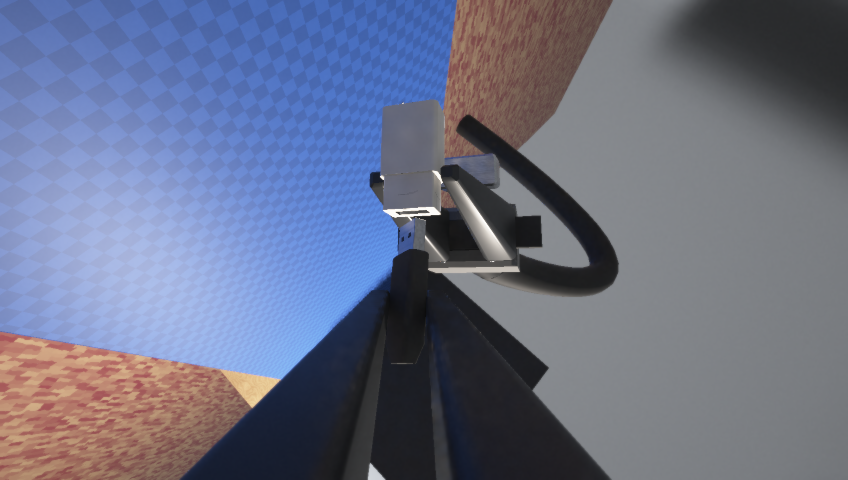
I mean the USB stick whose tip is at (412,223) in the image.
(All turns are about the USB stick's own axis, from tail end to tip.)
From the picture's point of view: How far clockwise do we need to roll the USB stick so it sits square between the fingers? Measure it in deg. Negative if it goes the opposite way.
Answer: -28

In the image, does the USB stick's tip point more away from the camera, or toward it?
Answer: Away

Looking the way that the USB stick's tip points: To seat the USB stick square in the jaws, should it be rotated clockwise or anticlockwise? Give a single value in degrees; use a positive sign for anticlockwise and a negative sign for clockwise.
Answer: 28
